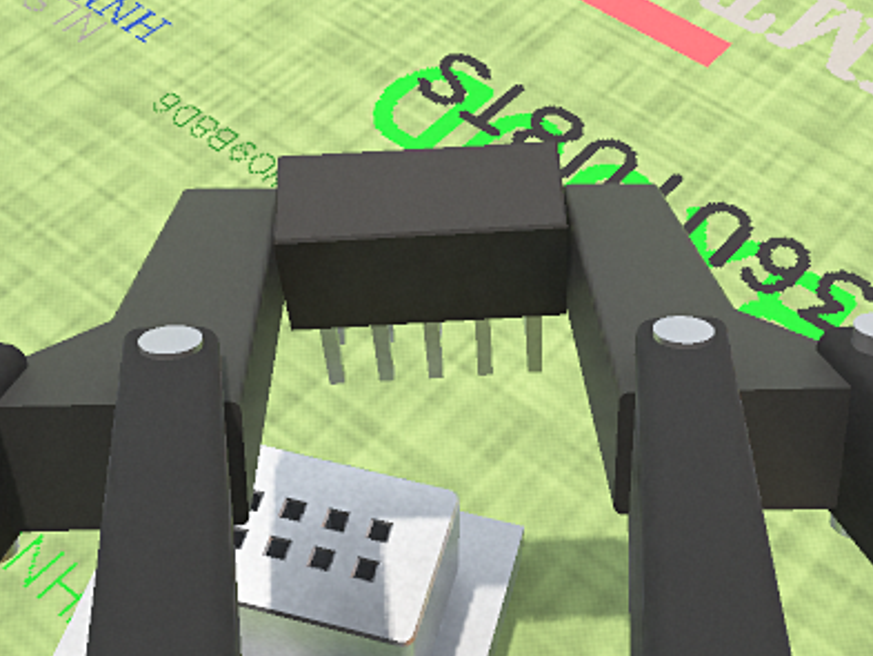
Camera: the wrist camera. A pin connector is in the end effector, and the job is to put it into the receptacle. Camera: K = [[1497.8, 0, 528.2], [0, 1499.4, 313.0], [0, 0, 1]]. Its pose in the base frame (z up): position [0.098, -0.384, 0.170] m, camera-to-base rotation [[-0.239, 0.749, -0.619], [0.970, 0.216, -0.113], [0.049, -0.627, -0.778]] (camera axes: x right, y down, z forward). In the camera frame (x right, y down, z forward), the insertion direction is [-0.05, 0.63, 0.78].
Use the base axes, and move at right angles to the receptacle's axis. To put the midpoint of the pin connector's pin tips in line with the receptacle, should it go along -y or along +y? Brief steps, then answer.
Move right ≈ -17.4 mm, along [-0.36, 0.93, 0.00]
Move farther from the camera ≈ -6.4 mm, along [-0.93, -0.36, 0.00]
y: -17.4 × 0.93 + -6.4 × -0.36 = -13.9 mm
Answer: -y
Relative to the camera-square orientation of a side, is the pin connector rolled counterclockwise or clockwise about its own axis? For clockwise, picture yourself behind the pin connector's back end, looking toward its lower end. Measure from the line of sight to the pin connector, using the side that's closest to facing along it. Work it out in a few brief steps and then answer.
Across its lower end, its midline runs from (330, 359) to (540, 346)
Square to the camera, that would run from (330, 363) to (539, 342)
So it's rolled about 3° clockwise
Answer: clockwise
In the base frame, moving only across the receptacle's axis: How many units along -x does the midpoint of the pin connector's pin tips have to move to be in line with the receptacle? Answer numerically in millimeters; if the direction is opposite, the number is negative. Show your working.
Move right ≈ -17.4 mm, along [-0.36, 0.93, 0.00]
Move farther from the camera ≈ -6.4 mm, along [-0.93, -0.36, 0.00]
x: -17.4 × -0.36 + -6.4 × -0.93 = 12.2 mm
Answer: -12.2
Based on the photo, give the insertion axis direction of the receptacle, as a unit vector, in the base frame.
[0.00, 0.00, -1.00]
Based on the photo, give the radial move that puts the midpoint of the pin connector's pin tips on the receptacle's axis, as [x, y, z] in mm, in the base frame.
[12.3, -13.9, 0.0]
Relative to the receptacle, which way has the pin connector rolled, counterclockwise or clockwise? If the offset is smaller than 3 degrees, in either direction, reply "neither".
counterclockwise
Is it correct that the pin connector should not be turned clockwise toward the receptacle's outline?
No
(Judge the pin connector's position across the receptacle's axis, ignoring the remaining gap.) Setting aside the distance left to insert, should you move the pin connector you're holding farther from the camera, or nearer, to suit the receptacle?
Nearer
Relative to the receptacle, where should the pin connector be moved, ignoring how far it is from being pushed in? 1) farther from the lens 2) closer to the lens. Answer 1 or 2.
2
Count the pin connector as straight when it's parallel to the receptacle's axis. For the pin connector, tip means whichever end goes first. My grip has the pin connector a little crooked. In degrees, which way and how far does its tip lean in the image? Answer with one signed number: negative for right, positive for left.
-4°
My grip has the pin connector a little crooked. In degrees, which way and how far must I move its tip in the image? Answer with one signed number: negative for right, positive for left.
4°
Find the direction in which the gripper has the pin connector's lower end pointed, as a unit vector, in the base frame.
[0.00, 0.06, -1.00]
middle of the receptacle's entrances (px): (285, 528)
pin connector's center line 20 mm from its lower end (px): (422, 221)
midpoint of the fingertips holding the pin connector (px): (423, 235)
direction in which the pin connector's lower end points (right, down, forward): [0.01, 0.64, 0.77]
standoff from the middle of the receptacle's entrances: 21.8 mm
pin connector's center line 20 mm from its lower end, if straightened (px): (435, 223)
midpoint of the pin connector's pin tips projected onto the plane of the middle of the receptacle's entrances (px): (435, 467)
